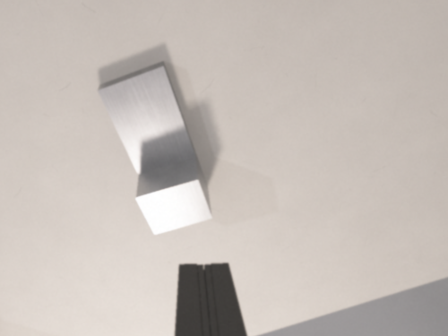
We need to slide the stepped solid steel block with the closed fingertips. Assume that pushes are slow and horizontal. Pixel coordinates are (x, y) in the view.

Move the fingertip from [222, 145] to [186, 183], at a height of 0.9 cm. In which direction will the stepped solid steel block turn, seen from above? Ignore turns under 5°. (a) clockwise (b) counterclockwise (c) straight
a
